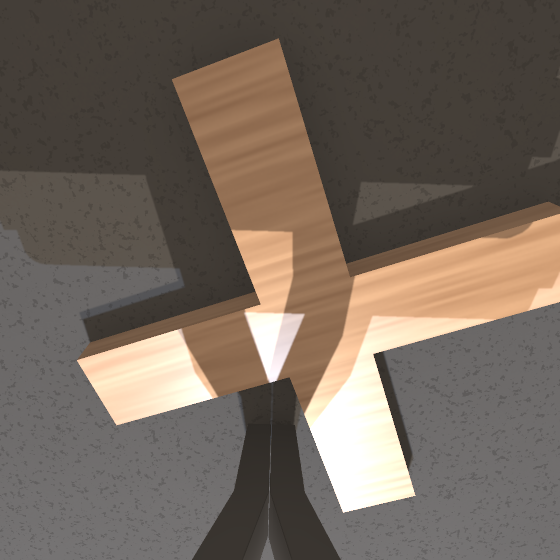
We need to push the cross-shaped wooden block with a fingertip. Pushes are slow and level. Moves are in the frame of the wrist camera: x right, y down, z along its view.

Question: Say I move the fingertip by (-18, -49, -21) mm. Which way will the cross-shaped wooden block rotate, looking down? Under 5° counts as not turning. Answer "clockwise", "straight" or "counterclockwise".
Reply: clockwise
